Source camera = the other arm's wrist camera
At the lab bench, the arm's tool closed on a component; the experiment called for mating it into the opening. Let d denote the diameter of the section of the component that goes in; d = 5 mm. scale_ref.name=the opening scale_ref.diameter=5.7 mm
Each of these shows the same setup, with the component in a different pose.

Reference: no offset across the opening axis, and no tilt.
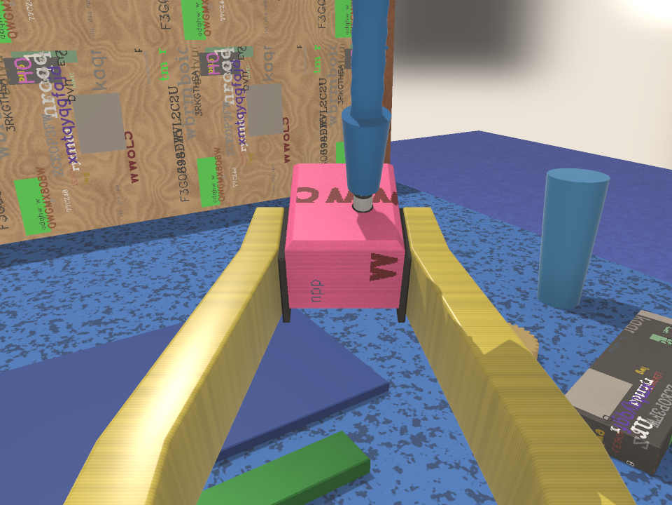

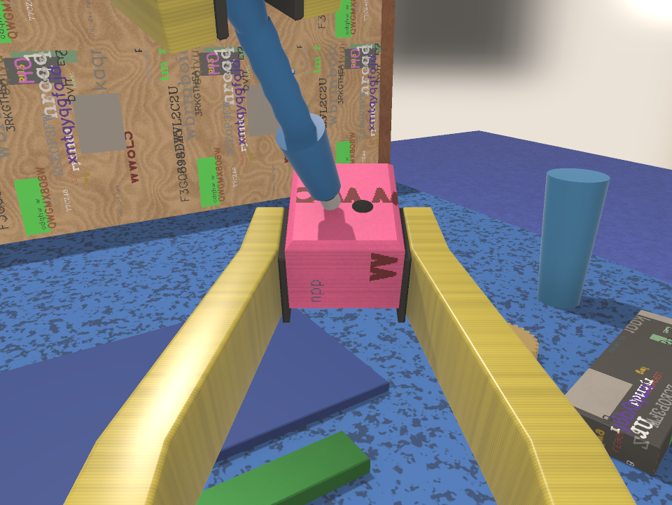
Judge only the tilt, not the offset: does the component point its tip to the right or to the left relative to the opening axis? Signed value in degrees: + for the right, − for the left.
15
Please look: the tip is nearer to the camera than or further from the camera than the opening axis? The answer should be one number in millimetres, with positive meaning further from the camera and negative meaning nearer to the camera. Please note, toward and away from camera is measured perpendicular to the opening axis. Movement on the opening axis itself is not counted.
-0.6
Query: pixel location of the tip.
(331, 202)
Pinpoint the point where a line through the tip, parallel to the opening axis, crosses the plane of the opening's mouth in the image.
(331, 207)
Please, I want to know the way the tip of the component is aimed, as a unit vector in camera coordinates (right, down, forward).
[0.26, 0.53, 0.81]

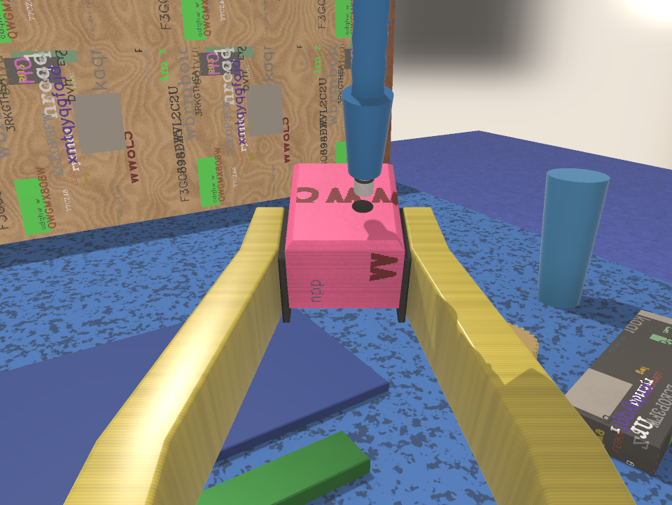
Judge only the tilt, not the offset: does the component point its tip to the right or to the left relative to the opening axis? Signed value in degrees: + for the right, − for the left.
0
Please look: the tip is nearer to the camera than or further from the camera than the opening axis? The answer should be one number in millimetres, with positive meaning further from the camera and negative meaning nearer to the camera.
-2.0
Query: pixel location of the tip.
(363, 191)
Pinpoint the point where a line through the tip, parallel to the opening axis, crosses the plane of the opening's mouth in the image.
(362, 211)
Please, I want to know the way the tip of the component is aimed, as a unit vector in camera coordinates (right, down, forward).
[0.00, 0.74, 0.67]

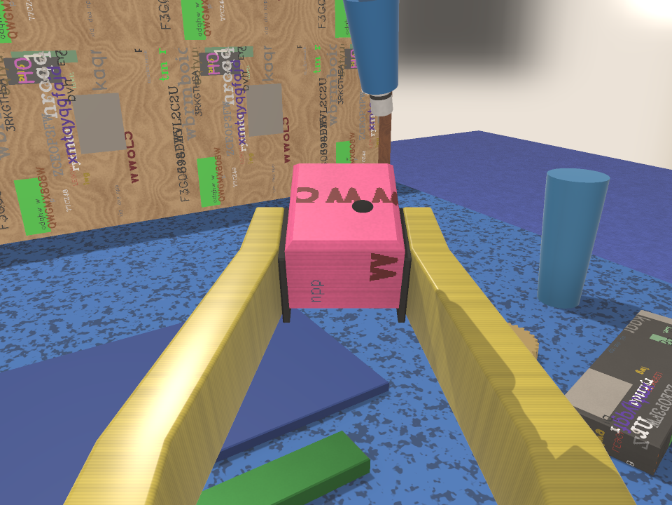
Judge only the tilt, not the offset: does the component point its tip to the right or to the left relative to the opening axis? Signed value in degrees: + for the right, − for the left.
8
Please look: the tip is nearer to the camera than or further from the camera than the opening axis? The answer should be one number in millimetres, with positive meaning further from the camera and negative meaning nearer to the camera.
0.6
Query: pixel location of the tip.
(382, 111)
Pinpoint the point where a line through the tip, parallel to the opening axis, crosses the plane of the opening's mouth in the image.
(376, 205)
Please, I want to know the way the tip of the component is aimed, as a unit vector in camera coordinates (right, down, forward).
[0.14, 0.74, 0.65]

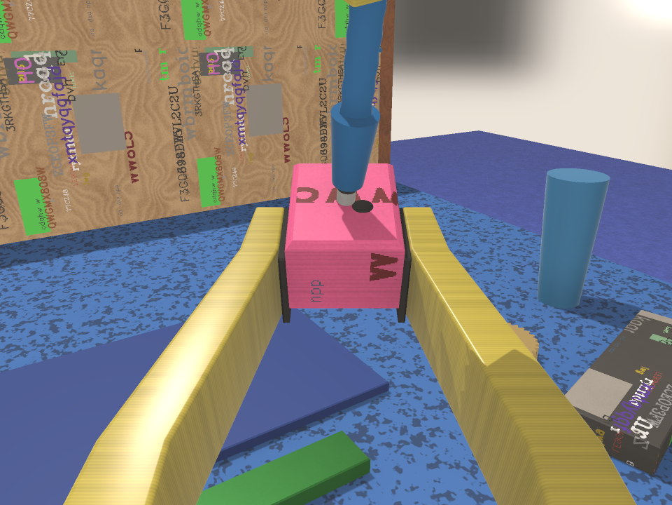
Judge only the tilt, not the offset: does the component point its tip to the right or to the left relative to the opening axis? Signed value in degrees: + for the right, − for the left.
-4
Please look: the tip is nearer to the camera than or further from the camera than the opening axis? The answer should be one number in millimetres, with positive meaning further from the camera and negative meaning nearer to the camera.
2.1
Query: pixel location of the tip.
(345, 200)
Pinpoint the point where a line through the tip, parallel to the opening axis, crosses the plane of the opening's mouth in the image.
(345, 201)
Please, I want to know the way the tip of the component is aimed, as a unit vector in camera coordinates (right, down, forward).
[-0.07, 0.69, 0.72]
